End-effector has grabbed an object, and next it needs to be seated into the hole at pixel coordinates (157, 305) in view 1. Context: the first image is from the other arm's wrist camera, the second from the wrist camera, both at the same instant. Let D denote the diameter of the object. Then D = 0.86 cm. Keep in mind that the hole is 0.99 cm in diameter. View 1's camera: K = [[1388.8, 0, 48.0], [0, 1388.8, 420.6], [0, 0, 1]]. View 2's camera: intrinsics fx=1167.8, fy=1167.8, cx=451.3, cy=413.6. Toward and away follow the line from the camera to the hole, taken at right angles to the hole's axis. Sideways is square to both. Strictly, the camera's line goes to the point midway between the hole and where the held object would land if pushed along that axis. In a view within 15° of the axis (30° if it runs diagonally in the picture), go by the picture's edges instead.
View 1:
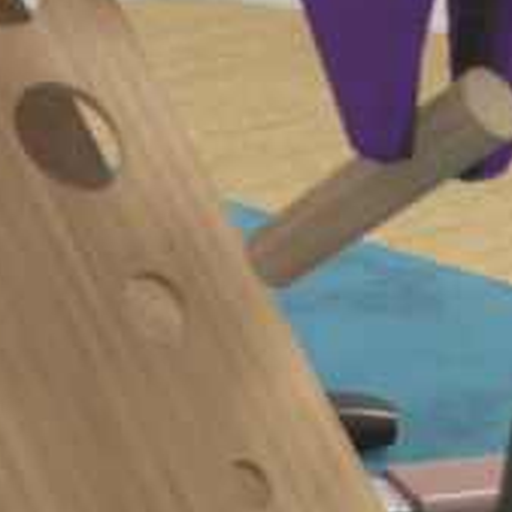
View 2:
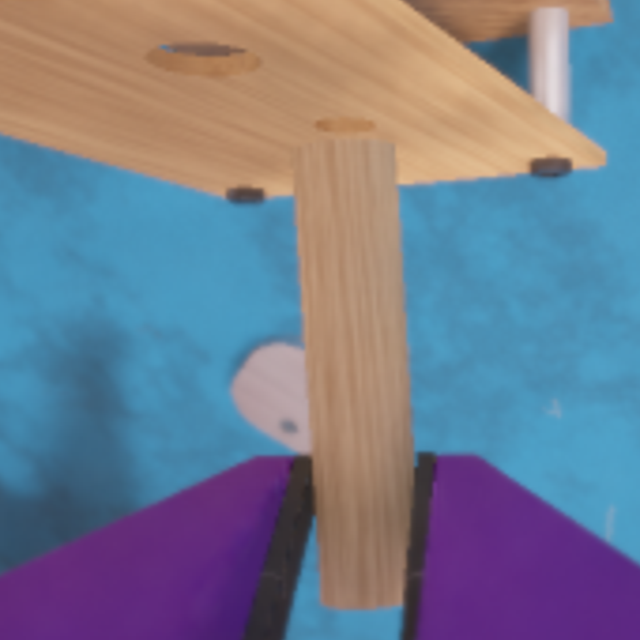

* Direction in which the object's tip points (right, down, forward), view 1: [-0.51, 0.35, 0.78]
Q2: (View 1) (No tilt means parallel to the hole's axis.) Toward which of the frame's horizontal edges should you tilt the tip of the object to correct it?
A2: Toward the bottom edge
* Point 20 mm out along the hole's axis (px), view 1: [248, 226]
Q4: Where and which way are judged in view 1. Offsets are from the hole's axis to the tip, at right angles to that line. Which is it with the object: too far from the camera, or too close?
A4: Too far from the camera, 12.3 mm.
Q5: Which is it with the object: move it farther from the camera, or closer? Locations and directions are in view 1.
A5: Move it closer to the camera, 12.3 mm.
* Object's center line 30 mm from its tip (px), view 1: [442, 138]
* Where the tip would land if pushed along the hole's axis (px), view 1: [232, 290]
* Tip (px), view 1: [271, 258]
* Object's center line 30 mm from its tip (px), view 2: [366, 510]
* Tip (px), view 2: [343, 149]
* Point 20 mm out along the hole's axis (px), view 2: [206, 292]
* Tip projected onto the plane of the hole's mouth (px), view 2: [342, 42]
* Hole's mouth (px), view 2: [204, 60]
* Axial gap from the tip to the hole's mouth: 0.0088 m
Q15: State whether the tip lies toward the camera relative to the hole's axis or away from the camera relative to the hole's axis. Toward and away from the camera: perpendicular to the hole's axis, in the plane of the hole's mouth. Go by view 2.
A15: Toward
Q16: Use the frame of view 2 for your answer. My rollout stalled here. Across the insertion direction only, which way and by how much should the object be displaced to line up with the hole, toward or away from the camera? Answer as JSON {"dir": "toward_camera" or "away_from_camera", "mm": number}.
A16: {"dir": "away_from_camera", "mm": 6.2}
